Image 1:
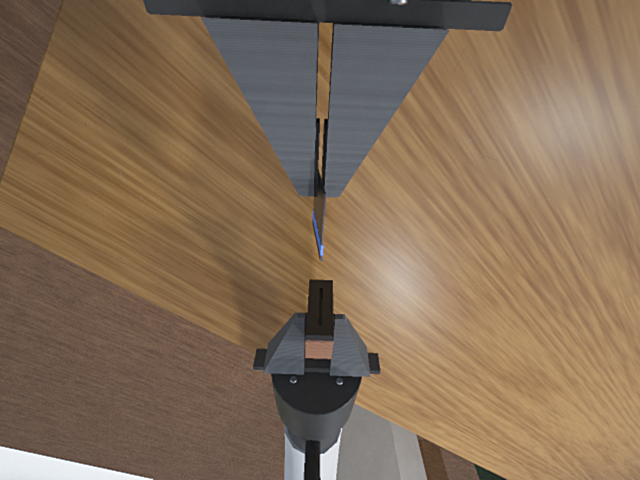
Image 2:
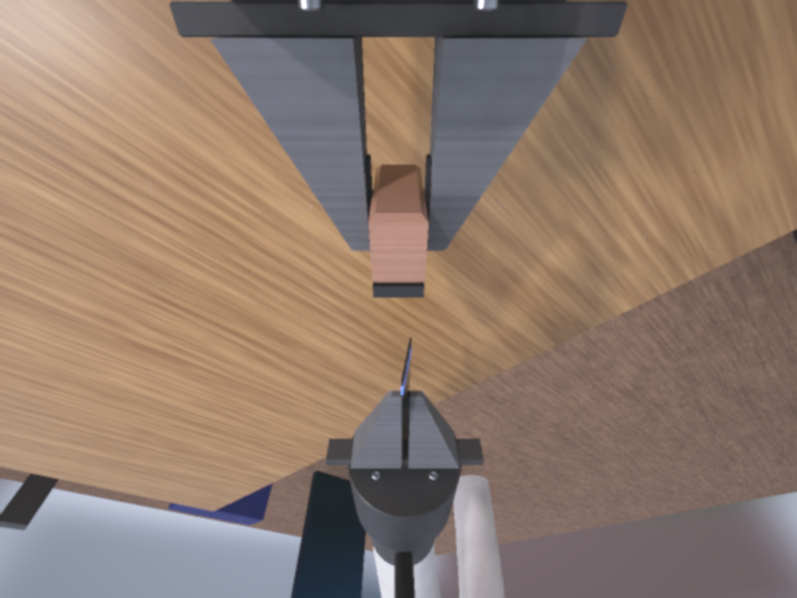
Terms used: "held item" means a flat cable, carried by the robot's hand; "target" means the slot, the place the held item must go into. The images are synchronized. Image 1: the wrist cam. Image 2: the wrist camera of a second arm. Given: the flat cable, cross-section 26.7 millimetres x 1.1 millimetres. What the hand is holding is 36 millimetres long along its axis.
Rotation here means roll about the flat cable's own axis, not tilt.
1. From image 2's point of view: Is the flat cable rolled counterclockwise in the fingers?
no

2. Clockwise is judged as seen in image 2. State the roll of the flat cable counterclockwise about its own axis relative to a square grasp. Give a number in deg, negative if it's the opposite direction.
-10

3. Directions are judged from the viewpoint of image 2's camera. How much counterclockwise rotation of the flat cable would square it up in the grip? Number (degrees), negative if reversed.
10
